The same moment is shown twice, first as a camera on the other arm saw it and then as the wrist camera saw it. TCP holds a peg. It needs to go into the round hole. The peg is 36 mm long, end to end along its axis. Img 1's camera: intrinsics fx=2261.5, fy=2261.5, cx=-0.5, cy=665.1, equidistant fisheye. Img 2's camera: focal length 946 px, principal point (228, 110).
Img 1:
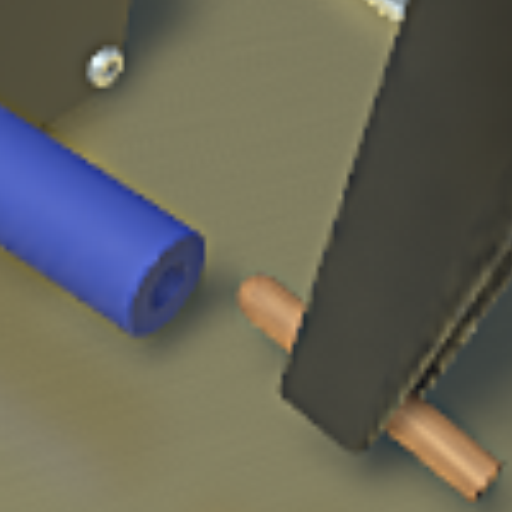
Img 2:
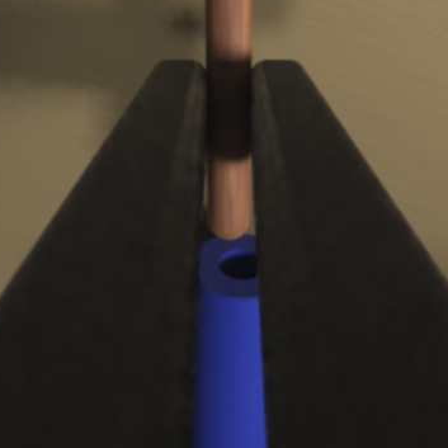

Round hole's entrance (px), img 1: (167, 286)
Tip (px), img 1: (243, 284)
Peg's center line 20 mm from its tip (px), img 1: (377, 392)
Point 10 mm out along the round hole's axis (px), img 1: (233, 330)
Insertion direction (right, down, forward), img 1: [-0.73, -0.58, 0.36]
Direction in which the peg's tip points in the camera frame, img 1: [-0.74, -0.65, 0.21]
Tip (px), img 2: (228, 236)
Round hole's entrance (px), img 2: (241, 264)
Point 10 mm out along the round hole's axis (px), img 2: (245, 205)
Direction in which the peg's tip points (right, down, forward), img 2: [0.00, 0.94, 0.35]
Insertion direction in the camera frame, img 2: [-0.04, 0.86, 0.51]
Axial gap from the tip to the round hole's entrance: 9 mm
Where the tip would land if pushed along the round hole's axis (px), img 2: (226, 288)
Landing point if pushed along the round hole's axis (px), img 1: (185, 245)
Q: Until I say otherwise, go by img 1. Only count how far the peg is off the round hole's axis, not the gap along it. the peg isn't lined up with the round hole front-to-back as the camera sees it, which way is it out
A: forward, toward the camera
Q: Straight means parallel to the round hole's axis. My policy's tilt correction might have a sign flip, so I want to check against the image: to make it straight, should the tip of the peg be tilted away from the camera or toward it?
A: The tip should be tilted away from the camera.
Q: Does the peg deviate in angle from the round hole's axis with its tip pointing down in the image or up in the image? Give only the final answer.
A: Up
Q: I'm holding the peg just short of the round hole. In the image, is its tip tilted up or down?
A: Up
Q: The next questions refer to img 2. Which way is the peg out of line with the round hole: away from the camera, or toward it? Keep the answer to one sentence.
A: It is out of line toward the camera.
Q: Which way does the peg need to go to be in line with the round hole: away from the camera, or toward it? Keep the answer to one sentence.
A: It needs to go away from the camera.
